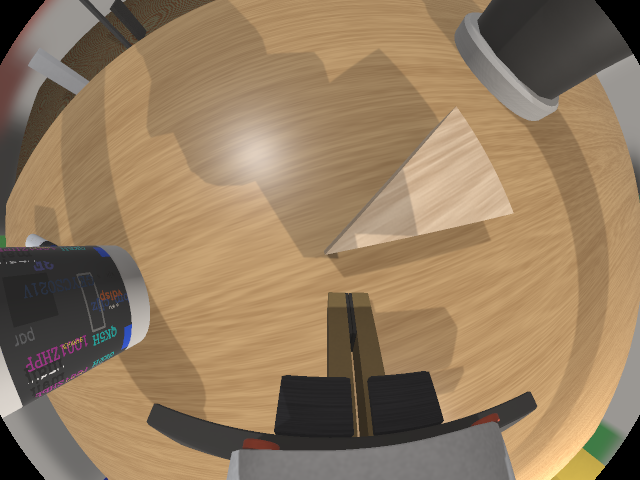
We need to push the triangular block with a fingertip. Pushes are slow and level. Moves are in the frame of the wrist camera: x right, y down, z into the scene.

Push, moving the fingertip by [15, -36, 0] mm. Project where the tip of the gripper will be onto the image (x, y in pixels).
[389, 202]

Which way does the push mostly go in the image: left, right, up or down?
up

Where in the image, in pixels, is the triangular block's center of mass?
[432, 189]

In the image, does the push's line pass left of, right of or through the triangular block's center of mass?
Left of it

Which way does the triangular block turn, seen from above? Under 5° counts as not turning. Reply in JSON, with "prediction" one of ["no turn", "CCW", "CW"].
{"prediction": "CW"}
